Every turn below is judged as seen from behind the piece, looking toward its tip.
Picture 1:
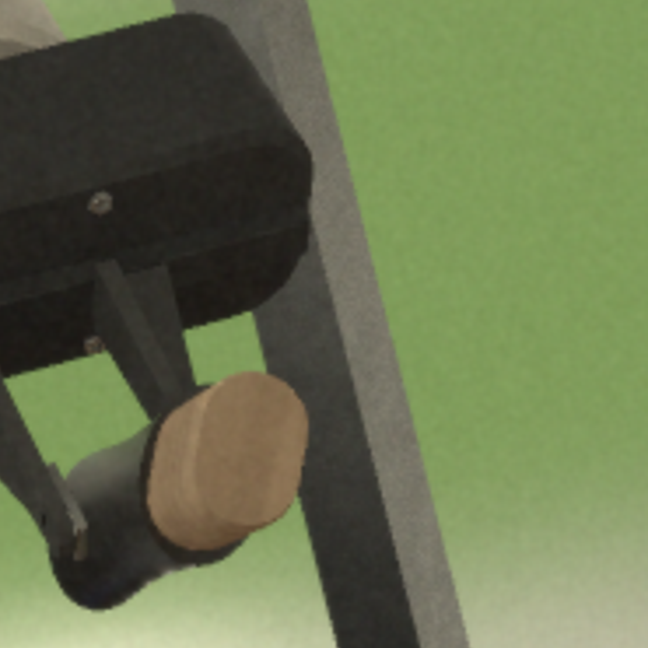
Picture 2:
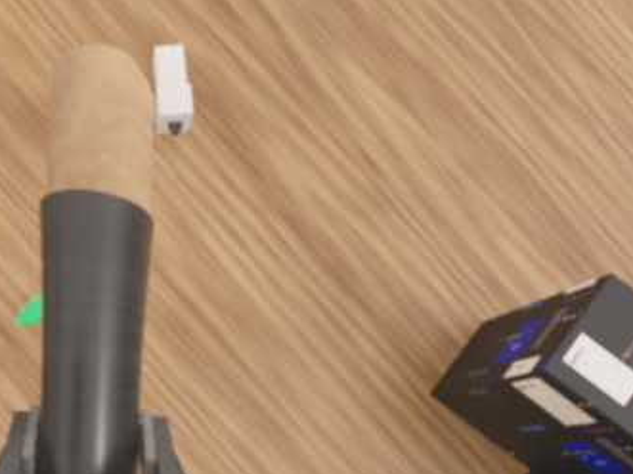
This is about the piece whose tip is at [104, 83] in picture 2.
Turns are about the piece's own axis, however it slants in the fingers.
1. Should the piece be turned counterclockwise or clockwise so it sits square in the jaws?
Clockwise

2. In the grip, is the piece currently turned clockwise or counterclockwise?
Counterclockwise
